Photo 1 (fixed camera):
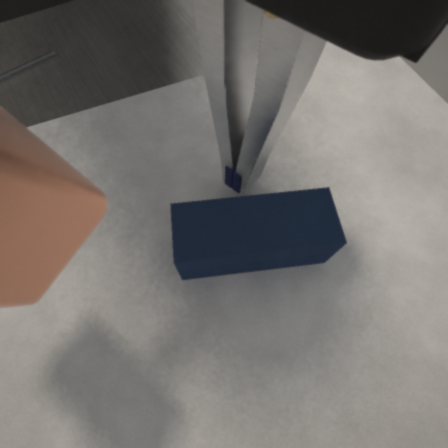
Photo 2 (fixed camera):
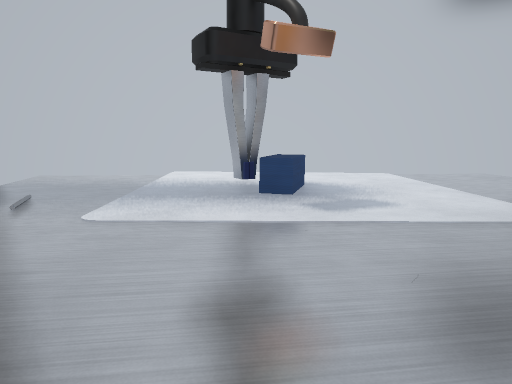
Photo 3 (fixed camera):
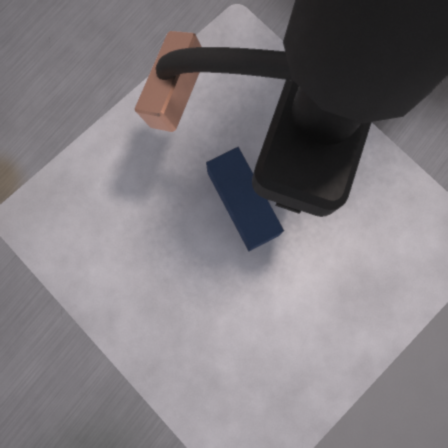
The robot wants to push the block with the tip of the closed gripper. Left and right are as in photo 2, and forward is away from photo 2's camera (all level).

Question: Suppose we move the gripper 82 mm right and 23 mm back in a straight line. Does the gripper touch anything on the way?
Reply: Yes.
